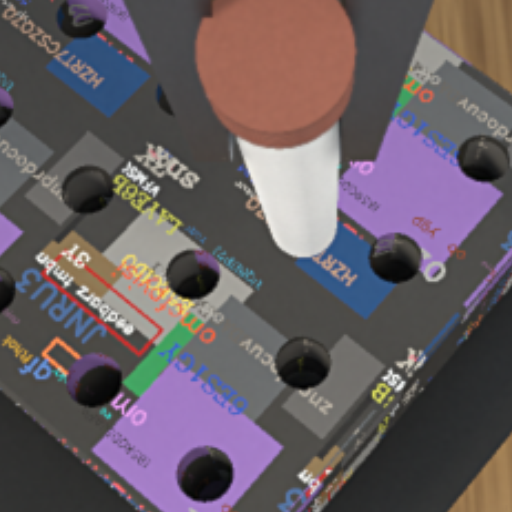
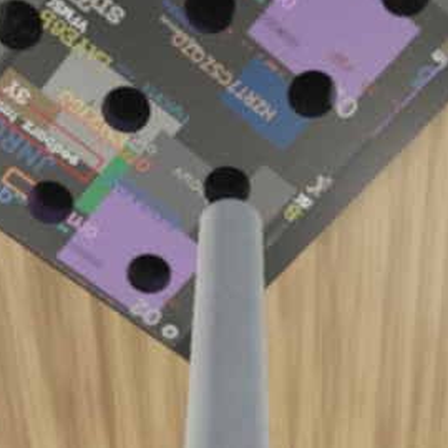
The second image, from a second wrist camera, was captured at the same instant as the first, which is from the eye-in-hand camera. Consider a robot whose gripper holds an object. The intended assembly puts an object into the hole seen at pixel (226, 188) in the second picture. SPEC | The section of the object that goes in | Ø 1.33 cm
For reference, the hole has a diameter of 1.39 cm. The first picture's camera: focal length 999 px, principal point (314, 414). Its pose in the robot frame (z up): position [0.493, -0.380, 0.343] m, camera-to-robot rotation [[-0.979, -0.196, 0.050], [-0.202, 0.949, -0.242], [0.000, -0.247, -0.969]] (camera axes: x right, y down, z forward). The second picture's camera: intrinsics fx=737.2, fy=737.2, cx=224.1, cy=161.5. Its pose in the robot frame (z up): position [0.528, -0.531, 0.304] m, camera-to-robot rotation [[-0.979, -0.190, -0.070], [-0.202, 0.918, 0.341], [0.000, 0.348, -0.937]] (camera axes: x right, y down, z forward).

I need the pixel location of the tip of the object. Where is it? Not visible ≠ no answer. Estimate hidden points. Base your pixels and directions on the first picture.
(303, 224)
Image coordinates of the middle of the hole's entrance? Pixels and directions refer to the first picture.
(303, 362)
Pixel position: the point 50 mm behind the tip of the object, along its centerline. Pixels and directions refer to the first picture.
(294, 169)
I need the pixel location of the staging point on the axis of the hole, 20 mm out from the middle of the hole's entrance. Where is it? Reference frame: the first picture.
(302, 337)
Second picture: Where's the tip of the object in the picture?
(230, 220)
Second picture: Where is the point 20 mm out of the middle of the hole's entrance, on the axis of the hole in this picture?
(227, 217)
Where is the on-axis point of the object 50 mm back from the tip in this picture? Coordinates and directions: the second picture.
(227, 418)
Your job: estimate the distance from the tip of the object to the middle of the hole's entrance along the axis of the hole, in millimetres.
50.9 mm
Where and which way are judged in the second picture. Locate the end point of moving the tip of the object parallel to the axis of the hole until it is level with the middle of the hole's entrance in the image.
(229, 144)
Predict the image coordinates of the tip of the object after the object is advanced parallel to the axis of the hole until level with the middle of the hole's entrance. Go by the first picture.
(305, 311)
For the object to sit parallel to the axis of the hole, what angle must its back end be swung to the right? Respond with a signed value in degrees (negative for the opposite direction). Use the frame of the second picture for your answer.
1.2
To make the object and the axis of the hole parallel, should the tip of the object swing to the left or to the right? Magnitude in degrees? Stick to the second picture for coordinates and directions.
Left, 1.2 degrees
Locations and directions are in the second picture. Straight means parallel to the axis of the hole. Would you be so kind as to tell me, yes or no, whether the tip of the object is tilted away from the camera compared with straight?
No
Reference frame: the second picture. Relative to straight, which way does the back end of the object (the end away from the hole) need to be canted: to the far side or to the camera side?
Camera side
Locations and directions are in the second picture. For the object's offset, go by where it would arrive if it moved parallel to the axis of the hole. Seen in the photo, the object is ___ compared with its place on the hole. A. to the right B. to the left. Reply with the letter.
A
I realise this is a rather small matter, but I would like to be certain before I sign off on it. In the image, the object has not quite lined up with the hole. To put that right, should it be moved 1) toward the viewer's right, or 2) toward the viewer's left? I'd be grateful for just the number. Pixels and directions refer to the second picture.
2
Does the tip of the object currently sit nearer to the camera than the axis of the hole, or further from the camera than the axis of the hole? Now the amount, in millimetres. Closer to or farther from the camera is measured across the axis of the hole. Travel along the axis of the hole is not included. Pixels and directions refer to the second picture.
Nearer, 13.4 mm
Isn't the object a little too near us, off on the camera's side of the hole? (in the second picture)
Yes
